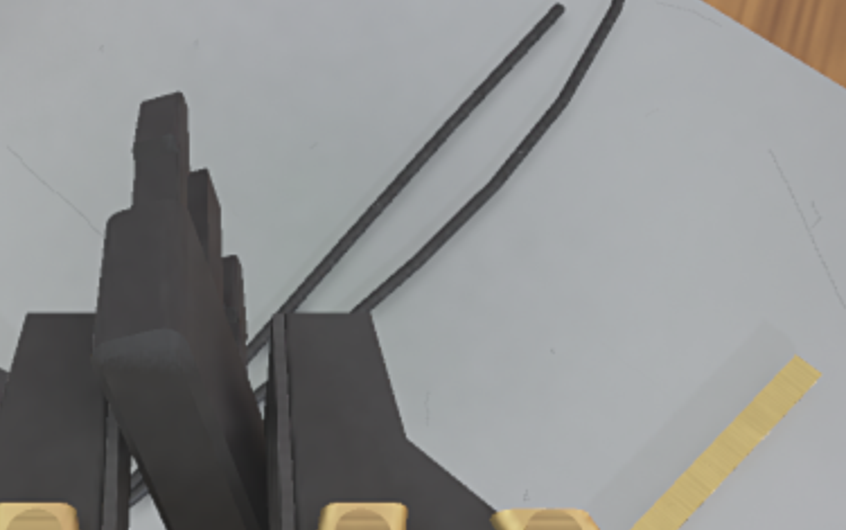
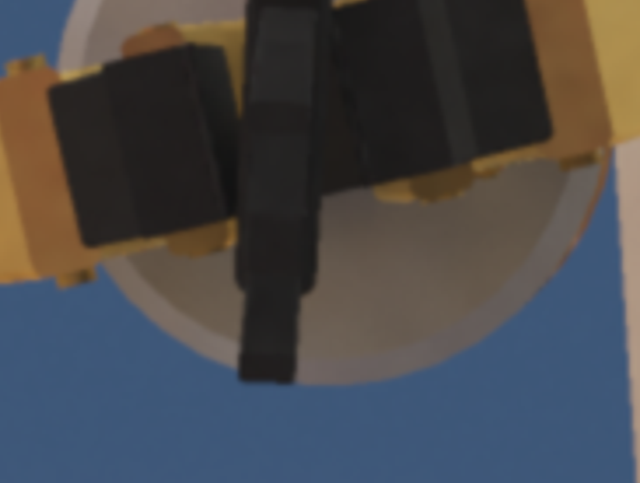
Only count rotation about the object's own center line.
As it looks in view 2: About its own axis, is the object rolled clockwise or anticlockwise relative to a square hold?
clockwise

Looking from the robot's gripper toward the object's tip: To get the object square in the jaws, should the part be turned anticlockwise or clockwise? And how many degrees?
17° clockwise
